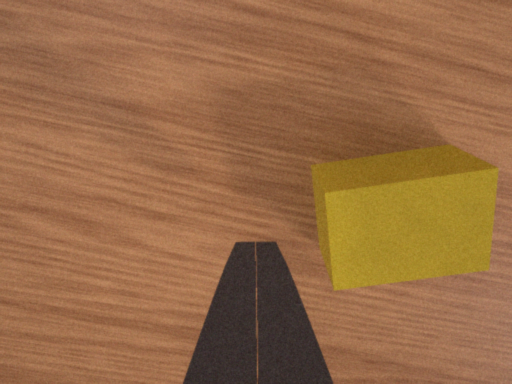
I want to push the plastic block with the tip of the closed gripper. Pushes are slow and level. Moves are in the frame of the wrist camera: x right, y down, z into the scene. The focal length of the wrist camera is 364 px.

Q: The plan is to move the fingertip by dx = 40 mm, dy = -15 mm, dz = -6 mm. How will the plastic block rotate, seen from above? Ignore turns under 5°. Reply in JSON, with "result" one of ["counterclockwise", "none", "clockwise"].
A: {"result": "clockwise"}

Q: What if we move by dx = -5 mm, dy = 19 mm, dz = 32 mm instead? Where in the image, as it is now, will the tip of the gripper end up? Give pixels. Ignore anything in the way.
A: (244, 279)
